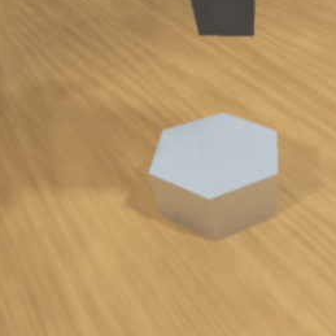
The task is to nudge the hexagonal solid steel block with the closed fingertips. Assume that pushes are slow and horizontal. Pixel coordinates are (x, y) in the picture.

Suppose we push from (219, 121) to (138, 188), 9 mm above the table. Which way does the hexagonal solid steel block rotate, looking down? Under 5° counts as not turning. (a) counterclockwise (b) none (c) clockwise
a
